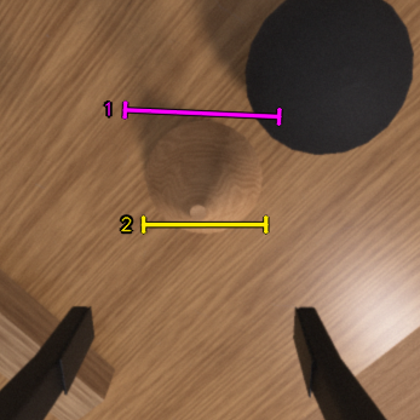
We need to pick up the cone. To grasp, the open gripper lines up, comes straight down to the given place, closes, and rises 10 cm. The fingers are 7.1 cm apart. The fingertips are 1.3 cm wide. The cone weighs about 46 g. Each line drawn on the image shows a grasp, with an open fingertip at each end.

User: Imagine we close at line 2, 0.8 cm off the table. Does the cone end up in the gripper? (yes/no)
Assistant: no
